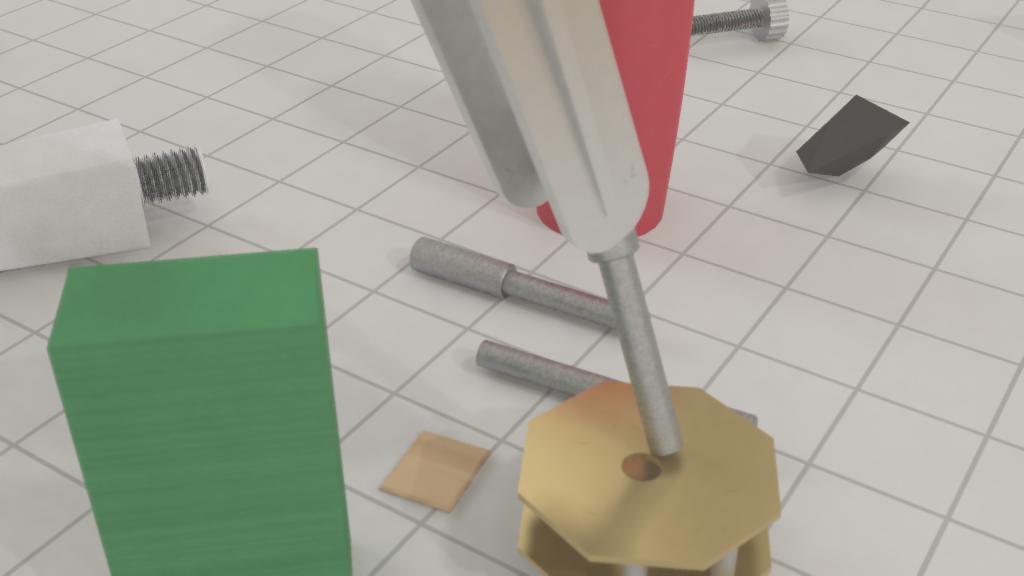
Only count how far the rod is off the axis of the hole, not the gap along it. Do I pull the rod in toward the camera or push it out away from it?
Pull it in toward the camera, 4.5 mm.

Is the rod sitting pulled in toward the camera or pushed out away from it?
Pushed out away from the camera, 4.5 mm.

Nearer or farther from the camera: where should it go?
nearer

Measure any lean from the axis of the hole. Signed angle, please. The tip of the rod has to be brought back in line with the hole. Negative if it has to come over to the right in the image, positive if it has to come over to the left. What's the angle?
19°

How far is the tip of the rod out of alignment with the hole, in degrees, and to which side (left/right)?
19 degrees, right

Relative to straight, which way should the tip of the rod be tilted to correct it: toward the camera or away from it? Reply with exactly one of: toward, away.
away

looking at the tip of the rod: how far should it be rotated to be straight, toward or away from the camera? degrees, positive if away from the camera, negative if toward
+19°

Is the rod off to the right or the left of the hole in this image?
The right

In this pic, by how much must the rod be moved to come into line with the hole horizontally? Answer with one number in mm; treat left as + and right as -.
+4.6 mm
